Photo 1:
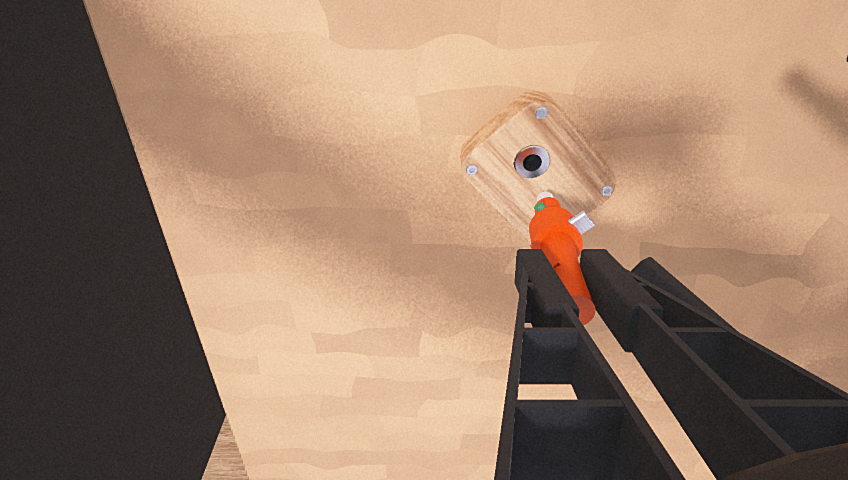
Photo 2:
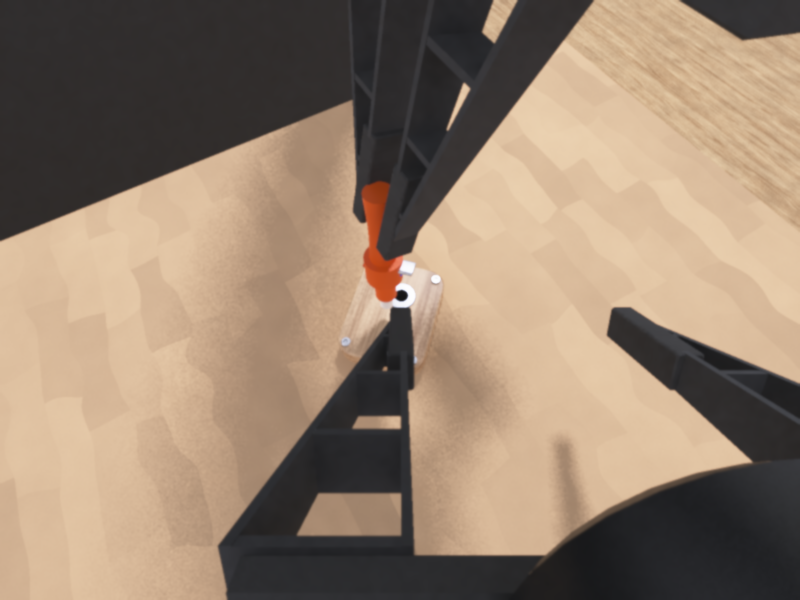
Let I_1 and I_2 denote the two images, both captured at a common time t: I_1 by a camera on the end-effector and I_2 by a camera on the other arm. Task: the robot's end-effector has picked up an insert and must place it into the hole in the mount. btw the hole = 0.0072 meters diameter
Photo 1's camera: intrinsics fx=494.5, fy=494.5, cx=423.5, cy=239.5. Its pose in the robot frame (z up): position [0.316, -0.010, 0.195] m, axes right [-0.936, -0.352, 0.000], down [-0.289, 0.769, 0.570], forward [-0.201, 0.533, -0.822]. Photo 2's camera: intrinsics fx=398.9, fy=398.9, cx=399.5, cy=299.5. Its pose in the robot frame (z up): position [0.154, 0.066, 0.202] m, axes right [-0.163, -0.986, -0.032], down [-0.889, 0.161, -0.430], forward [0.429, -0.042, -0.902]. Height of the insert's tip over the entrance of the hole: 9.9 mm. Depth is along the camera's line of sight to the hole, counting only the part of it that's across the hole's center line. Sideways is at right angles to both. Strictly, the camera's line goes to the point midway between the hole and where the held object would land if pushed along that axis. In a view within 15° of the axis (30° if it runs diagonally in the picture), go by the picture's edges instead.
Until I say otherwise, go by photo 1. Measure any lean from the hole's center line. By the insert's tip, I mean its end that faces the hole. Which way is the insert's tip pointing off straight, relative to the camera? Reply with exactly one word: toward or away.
away
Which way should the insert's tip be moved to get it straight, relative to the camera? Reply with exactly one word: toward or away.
toward
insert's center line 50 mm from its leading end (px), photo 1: [563, 268]
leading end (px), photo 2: [386, 303]
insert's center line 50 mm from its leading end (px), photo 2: [381, 234]
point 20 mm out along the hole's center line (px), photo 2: [400, 277]
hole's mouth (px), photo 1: [532, 162]
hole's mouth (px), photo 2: [401, 295]
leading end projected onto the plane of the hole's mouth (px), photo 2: [388, 311]
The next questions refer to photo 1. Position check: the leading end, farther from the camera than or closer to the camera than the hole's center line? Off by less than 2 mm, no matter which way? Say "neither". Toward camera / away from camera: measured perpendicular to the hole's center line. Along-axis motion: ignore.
farther
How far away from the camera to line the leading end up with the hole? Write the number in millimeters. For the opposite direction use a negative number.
-11.5
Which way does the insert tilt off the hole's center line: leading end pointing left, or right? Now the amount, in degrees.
right, 3.1°
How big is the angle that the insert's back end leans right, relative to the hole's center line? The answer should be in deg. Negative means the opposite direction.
-3.1
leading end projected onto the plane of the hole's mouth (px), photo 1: [540, 186]
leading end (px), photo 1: [544, 198]
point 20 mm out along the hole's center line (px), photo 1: [542, 187]
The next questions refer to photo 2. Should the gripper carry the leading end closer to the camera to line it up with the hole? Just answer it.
no
